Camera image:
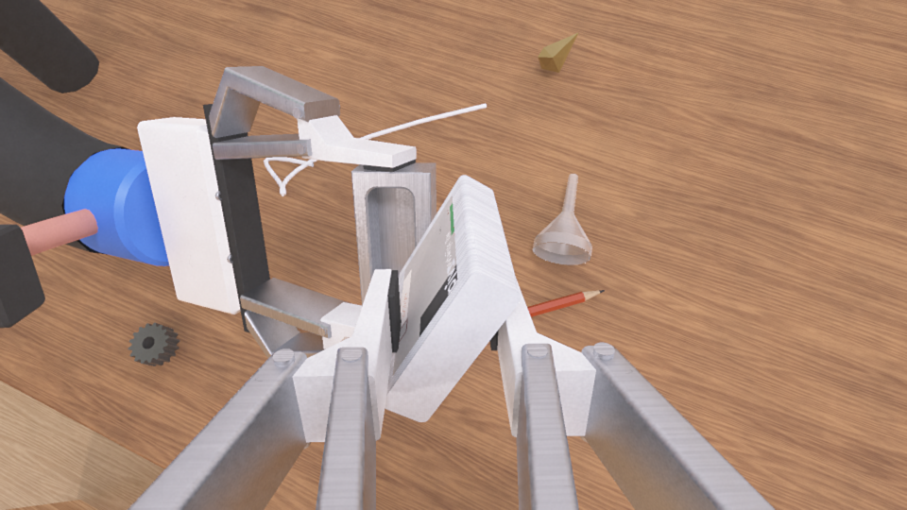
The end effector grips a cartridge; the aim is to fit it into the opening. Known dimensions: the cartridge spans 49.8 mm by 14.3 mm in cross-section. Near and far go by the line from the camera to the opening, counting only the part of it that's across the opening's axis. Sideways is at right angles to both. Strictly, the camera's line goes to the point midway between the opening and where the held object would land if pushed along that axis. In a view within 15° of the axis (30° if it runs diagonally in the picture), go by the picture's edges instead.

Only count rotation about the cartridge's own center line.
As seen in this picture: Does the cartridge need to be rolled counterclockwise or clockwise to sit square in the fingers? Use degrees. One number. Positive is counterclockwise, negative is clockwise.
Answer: 31
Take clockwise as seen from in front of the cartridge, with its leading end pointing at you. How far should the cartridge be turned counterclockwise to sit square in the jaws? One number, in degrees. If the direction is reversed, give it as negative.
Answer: -31
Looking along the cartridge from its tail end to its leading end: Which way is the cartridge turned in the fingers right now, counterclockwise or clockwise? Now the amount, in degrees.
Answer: 31° clockwise
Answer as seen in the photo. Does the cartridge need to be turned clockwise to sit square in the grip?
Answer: No
